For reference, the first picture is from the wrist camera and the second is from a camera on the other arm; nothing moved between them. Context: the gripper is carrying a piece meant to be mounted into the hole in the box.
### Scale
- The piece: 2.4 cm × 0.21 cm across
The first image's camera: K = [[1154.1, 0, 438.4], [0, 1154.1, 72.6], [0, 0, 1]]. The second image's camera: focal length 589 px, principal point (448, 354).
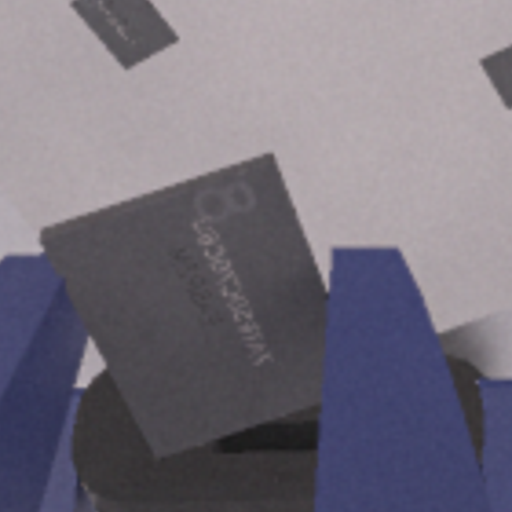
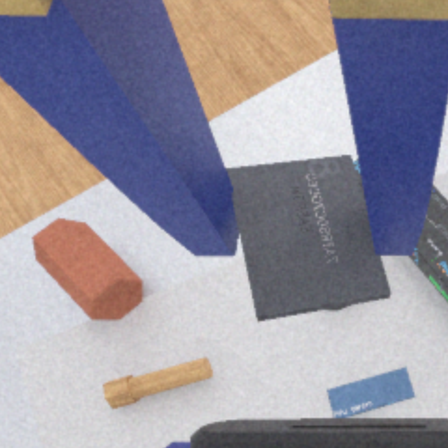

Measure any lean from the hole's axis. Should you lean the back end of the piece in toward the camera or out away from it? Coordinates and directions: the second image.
toward

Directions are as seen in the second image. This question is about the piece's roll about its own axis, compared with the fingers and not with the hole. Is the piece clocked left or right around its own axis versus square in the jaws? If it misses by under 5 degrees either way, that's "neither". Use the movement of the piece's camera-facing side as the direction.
right

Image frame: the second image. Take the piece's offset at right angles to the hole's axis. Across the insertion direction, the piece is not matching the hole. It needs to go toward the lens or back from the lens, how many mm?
Back from the lens, 5.9 mm.

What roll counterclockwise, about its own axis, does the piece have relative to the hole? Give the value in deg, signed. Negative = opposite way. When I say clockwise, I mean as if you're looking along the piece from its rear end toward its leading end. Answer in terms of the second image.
11.9

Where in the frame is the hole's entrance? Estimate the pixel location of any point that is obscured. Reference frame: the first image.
(313, 435)

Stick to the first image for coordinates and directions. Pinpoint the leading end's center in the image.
(260, 418)

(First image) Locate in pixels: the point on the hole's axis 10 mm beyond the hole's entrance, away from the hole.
(310, 405)

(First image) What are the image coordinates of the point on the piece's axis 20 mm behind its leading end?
(198, 285)

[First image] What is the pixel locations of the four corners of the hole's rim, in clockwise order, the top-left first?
(215, 423), (411, 418), (412, 448), (212, 453)

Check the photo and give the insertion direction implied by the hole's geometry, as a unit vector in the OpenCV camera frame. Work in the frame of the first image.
[-0.05, 0.63, 0.78]

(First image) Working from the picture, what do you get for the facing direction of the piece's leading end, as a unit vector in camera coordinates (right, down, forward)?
[0.24, 0.84, 0.49]

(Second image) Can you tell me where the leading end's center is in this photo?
(325, 307)

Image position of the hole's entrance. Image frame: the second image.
(358, 426)

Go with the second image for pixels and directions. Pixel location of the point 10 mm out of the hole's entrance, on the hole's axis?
(358, 374)

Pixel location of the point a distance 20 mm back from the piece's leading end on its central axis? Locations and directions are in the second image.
(303, 214)

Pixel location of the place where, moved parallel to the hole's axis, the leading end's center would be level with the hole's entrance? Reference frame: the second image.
(326, 432)

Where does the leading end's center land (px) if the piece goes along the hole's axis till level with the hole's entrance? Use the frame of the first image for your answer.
(273, 487)
